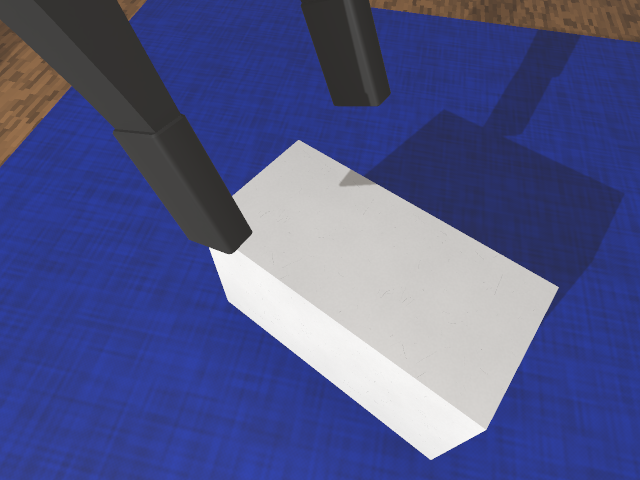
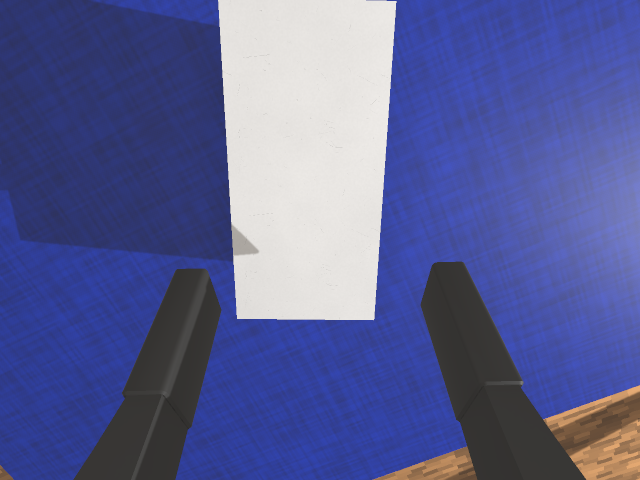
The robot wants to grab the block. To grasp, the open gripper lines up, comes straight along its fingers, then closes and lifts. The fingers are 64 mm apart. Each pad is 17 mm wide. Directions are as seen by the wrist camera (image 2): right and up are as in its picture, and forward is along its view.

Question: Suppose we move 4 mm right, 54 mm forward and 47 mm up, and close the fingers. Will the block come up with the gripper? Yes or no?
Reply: No
